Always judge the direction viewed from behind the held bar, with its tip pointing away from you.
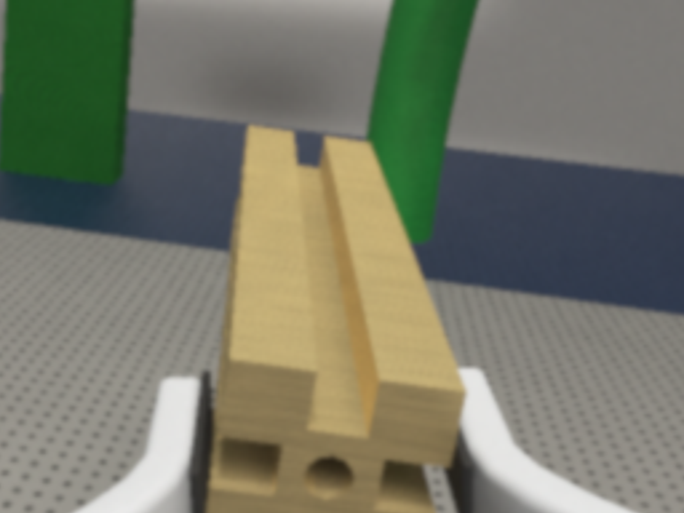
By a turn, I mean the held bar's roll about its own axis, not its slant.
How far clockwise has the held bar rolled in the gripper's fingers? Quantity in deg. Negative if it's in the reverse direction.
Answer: +11

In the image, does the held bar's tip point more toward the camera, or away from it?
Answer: Away
